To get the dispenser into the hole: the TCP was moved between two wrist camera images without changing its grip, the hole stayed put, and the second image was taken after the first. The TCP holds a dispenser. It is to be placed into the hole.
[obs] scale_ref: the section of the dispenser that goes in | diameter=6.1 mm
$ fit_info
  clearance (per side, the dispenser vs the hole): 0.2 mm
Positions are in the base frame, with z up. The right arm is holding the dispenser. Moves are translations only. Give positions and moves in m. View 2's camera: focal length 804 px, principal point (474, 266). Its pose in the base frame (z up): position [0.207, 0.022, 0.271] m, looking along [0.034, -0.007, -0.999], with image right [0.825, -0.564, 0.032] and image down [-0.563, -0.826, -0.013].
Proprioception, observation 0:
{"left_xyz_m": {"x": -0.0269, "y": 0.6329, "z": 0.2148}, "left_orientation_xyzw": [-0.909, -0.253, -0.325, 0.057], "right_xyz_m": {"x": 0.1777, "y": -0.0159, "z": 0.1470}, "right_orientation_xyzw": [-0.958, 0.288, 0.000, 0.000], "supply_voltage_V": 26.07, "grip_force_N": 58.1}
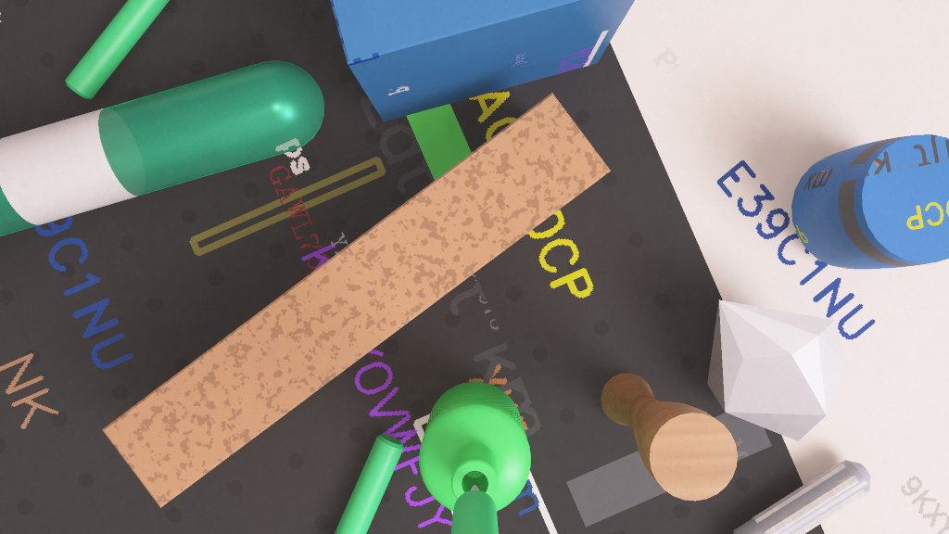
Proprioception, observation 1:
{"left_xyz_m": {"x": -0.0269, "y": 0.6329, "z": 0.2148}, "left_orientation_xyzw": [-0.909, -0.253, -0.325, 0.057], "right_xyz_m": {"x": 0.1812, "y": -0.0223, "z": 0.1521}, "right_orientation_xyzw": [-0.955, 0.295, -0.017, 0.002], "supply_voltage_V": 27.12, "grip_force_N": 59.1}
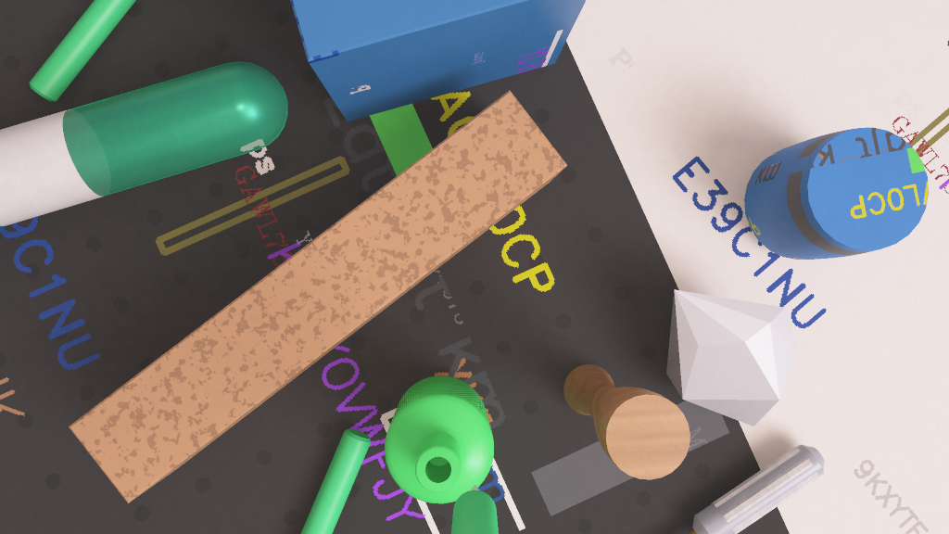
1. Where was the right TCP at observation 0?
{"x": 0.1777, "y": -0.0159, "z": 0.1470}
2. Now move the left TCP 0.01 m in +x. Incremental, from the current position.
{"x": 0.0100, "y": 0.0000, "z": 0.0000}
